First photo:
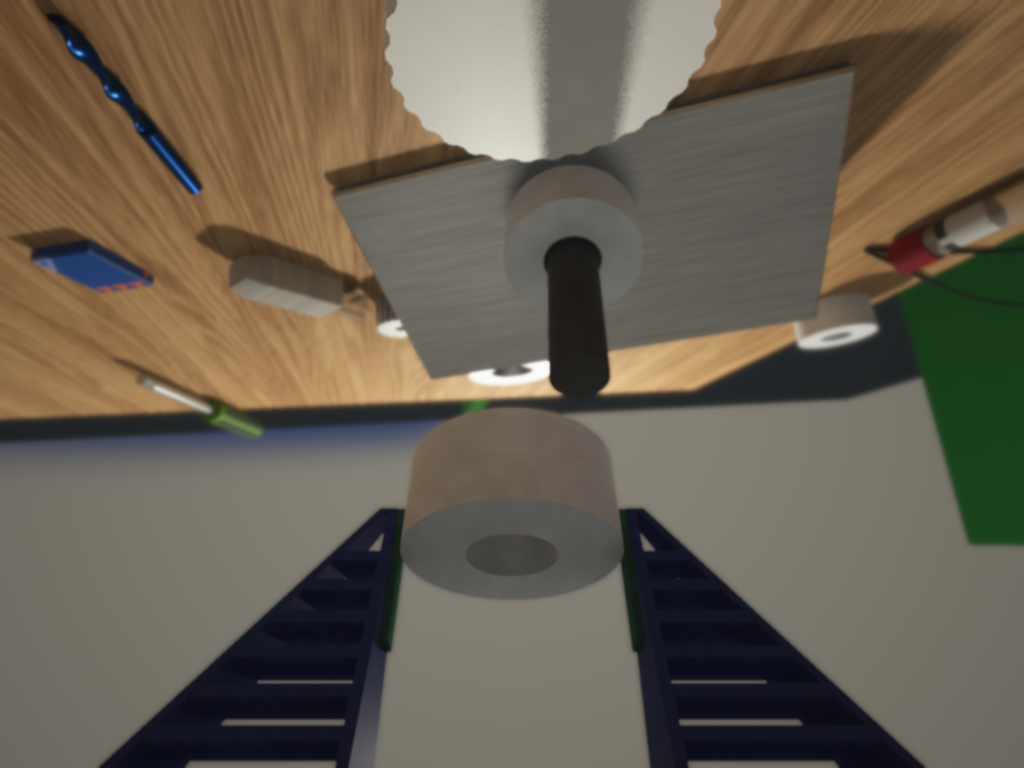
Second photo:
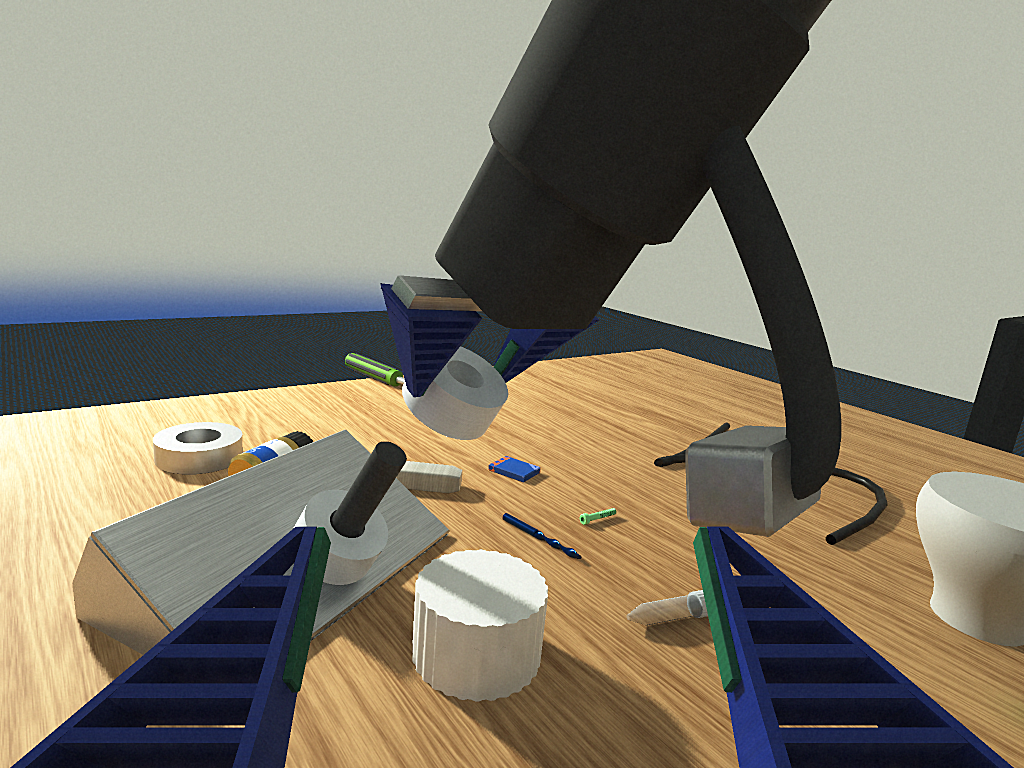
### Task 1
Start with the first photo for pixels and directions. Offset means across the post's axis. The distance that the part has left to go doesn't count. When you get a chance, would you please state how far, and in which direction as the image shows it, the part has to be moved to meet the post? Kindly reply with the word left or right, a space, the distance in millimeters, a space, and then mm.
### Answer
right 14.3 mm
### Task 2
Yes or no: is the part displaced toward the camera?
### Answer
Yes
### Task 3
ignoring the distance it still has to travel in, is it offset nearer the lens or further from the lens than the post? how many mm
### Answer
nearer the lens, 1.1 mm
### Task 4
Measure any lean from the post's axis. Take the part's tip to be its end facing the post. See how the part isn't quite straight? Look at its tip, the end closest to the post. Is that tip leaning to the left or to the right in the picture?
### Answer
Left
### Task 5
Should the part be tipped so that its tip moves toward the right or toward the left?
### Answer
Its tip should move toward the right.
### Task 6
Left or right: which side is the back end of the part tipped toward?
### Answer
Right
